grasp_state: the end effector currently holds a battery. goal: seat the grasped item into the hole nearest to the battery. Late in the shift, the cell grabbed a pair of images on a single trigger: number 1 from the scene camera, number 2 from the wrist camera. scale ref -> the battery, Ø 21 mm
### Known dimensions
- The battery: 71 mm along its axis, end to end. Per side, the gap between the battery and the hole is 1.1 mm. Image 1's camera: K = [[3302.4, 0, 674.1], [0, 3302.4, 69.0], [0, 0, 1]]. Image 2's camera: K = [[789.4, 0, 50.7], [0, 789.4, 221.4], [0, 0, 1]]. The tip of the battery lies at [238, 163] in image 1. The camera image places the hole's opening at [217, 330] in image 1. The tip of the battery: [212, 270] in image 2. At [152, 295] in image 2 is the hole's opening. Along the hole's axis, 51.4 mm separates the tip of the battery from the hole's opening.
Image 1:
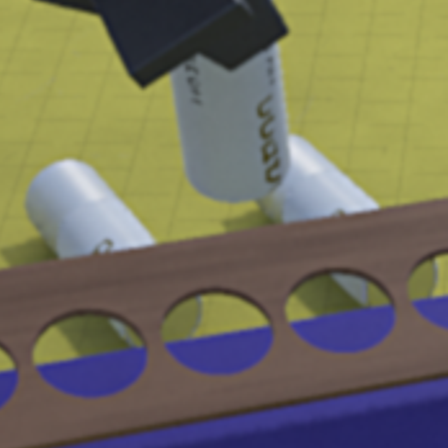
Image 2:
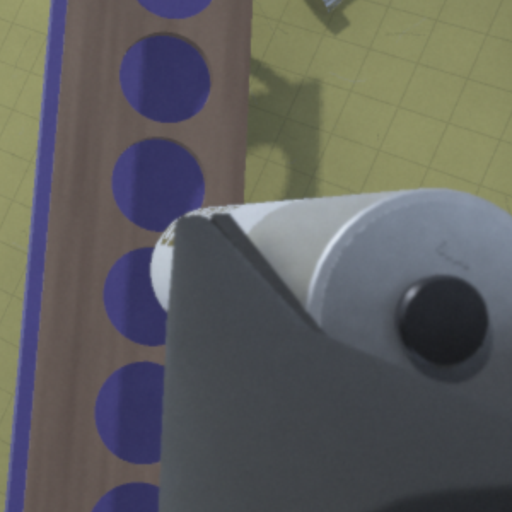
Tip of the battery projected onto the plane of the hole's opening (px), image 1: [220, 326]
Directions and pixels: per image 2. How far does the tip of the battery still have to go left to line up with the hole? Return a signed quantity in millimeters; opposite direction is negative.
-0.8
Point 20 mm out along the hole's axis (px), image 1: [224, 269]
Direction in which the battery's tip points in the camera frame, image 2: [-0.05, 0.00, 1.00]
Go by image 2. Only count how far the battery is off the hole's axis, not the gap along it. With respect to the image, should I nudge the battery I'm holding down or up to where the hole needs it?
down
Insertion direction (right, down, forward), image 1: [-0.16, 0.68, 0.71]
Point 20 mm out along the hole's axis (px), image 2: [173, 289]
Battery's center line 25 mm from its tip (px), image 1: [226, 78]
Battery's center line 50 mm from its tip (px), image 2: [334, 297]
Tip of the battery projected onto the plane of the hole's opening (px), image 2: [149, 291]
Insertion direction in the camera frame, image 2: [-0.08, 0.16, 0.98]
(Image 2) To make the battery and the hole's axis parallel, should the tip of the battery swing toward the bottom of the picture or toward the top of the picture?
Down
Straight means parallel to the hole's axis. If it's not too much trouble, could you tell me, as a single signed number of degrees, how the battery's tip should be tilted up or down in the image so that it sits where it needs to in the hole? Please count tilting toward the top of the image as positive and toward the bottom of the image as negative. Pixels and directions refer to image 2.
-8.8°
